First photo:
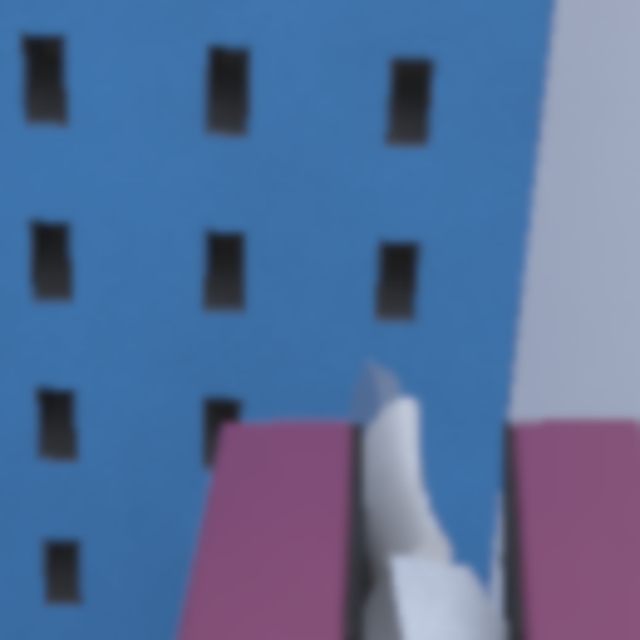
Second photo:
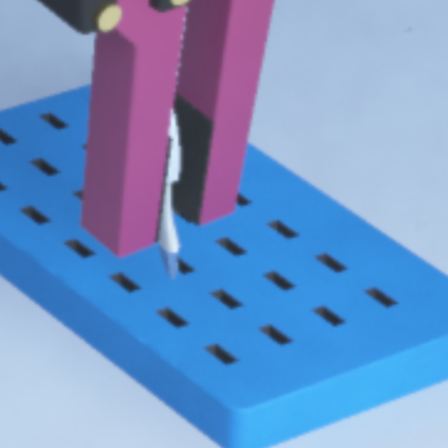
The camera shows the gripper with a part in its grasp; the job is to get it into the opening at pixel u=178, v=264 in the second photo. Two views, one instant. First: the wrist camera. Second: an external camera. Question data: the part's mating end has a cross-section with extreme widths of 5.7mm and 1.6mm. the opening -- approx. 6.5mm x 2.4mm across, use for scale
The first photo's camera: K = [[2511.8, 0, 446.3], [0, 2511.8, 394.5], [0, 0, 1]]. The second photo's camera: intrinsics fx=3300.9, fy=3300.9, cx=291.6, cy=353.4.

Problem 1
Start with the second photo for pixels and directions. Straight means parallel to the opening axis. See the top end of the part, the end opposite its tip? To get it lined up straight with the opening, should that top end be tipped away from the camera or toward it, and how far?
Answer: Away from the camera, 5 degrees.
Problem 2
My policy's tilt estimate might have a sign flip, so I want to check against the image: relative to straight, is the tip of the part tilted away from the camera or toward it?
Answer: The tip is tilted away from the camera.
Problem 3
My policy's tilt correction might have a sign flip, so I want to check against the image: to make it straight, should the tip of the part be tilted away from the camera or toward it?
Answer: The tip should be tilted toward the camera.
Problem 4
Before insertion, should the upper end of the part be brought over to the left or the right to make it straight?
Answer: right
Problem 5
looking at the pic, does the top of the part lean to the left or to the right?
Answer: left
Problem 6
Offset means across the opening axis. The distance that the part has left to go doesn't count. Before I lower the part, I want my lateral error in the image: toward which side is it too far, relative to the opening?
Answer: The left.
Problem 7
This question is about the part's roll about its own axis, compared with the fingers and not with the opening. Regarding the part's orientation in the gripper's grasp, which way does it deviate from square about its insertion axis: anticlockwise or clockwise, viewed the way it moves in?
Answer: Clockwise
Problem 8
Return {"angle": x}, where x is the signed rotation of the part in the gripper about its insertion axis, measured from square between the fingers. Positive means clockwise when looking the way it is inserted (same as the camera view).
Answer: {"angle": 22}
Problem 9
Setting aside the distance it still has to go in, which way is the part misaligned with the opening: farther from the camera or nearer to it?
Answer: Nearer
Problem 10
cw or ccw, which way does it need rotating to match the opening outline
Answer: ccw
